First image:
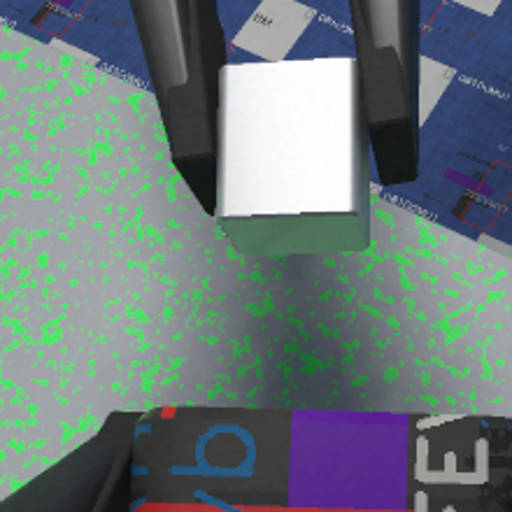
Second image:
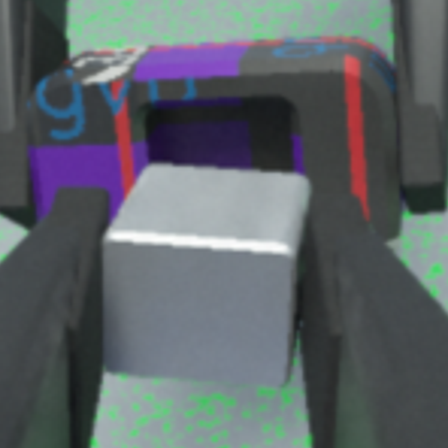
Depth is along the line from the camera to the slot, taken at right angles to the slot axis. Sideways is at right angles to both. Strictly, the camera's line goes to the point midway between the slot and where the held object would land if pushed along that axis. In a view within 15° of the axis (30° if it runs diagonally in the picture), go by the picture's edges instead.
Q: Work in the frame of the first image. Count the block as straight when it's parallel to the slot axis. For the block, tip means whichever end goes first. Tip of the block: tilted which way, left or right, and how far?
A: 2° to the right
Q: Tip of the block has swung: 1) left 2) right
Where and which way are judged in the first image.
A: 2
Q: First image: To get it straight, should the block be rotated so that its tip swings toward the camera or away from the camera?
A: Away from the camera
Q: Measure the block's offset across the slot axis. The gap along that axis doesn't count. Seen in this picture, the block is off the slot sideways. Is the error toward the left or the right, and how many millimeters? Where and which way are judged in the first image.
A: Toward the left, 5 mm
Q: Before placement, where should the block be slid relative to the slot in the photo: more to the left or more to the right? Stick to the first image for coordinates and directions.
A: It should be slid more to the right.
